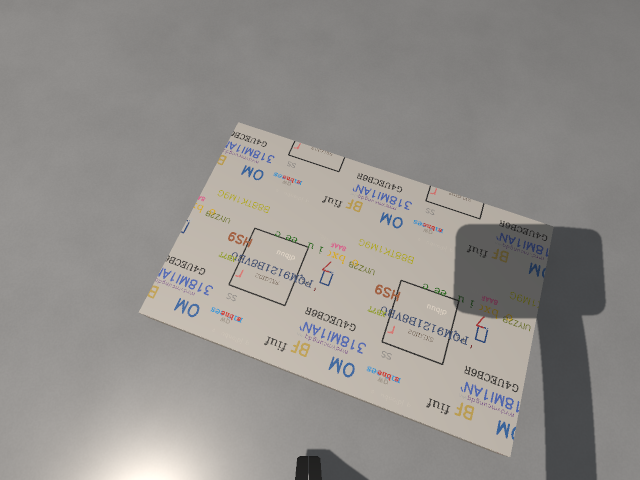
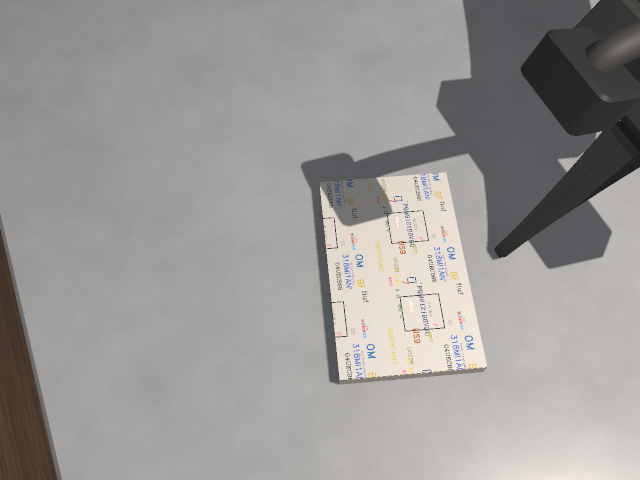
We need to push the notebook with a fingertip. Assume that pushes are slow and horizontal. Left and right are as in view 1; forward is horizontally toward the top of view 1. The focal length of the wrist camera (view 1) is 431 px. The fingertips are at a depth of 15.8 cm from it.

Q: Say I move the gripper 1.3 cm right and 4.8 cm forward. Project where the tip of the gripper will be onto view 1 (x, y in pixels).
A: (341, 329)

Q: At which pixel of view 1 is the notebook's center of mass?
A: (354, 271)

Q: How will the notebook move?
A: It slides along with almost no turn.
